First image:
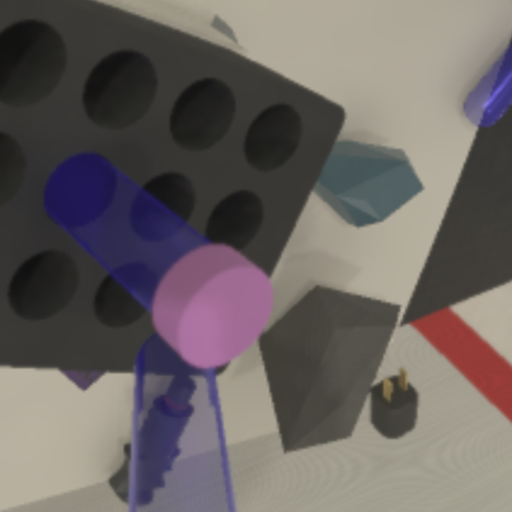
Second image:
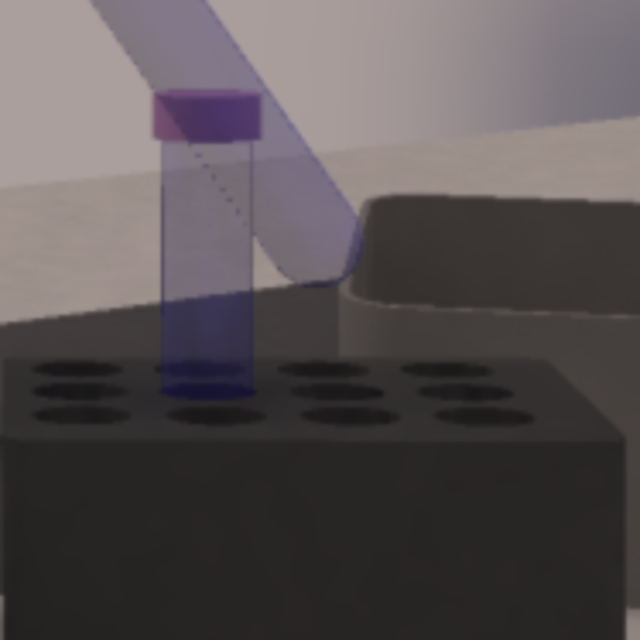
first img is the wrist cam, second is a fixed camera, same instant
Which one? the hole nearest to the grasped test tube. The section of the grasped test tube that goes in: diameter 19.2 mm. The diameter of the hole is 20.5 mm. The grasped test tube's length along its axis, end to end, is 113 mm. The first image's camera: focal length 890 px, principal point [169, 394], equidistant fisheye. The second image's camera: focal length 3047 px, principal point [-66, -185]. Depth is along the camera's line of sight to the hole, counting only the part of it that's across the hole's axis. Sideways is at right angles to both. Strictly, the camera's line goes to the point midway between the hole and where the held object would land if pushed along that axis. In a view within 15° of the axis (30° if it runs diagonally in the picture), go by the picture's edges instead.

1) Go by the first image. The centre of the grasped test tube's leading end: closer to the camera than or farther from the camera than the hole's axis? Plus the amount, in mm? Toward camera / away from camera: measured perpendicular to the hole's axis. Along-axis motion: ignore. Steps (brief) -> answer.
The first image: tip at [173, 353], hole at [126, 295]
The second image: tip at [342, 278], hole at [350, 416]
Let g be the gap along the axis, d the offset away from the first image's camera, and s the offset downward in the first image
s ≈ 2.1 mm
In the first image it looks 18.8 mm out along the axis: 0.7 g + 0.72 d = 18.8
In the second image it looks 27.0 mm out along the axis: 0.98 g - 0.07 d - 0.17 s = 27.0
Solving: g = 27.8 mm, d = -1.0 mm
Answer: Closer, 1.0 mm
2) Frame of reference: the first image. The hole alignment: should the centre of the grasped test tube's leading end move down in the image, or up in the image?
Up
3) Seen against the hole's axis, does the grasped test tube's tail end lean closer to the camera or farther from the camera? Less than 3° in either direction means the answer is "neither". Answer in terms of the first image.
Closer
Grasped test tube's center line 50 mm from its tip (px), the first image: [178, 447]
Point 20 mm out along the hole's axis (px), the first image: [164, 333]
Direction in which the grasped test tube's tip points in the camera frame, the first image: [-0.02, -0.42, 0.91]
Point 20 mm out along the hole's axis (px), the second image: [349, 316]
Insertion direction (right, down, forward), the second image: [0.00, 1.00, -0.01]
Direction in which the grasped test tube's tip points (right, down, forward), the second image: [0.57, 0.82, -0.05]
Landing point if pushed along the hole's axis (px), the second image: [342, 417]
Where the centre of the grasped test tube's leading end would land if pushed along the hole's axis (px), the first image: [119, 299]
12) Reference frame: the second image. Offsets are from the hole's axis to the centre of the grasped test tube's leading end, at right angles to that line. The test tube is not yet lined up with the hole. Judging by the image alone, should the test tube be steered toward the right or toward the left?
Toward the right
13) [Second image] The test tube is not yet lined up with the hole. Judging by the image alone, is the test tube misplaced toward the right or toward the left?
Toward the left
